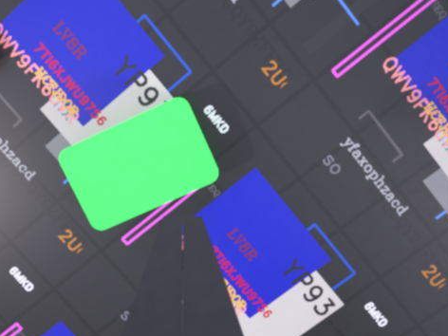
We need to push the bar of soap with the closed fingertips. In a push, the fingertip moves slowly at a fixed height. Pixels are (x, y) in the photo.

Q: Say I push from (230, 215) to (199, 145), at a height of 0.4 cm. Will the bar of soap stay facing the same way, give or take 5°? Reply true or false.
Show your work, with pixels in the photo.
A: In the photo, it goes mostly up.
The center of mass is at (140, 162).
The push's line passes right of the center of mass.
Pushing up, right of the center of mass, turns it counterclockwise.
Answer: false
